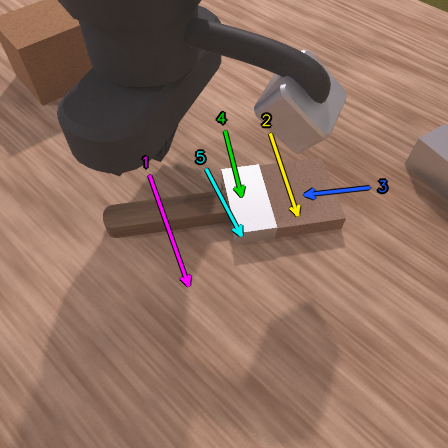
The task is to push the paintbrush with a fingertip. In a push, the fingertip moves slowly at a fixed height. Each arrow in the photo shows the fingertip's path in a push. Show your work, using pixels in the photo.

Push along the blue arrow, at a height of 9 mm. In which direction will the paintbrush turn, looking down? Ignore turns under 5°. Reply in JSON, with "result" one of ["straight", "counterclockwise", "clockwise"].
Center of mass: (242, 203)
Path: (368, 187) to (305, 194)
The line of the push goes through the center of mass.
That leaves almost no lever to turn it.
Answer: {"result": "straight"}
